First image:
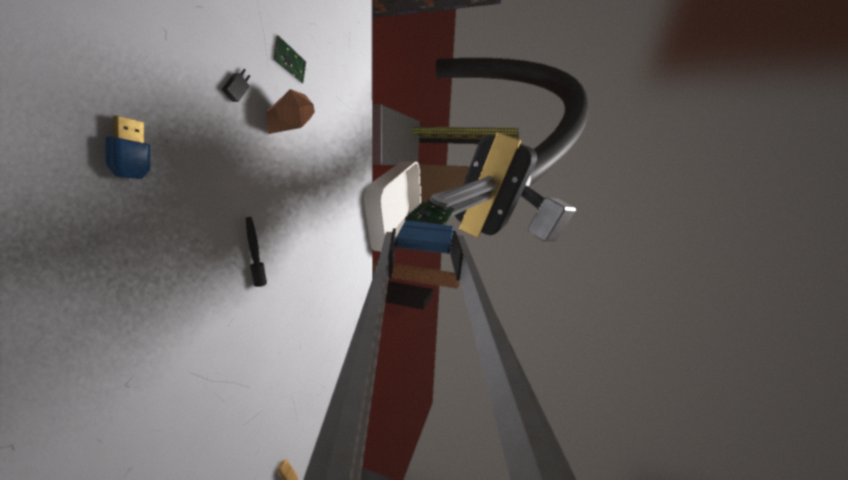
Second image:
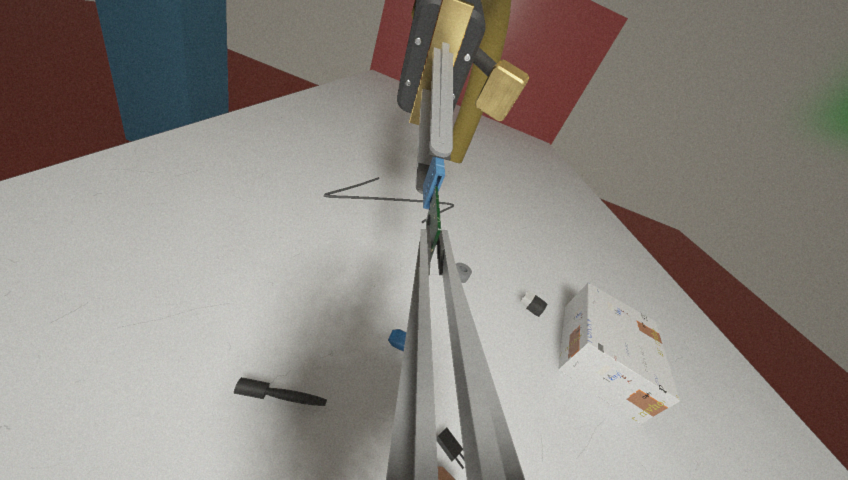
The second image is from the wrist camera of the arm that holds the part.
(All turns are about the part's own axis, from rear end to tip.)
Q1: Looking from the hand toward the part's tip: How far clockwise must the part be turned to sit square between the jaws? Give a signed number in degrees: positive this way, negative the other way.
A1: -11
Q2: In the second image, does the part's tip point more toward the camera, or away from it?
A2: away
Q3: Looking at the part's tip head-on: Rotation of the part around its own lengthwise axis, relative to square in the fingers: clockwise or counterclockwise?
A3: counterclockwise
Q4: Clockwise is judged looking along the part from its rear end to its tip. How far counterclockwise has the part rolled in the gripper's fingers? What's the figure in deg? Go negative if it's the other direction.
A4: -11
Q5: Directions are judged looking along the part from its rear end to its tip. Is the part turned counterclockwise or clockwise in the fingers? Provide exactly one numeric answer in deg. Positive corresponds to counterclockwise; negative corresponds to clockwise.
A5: -11
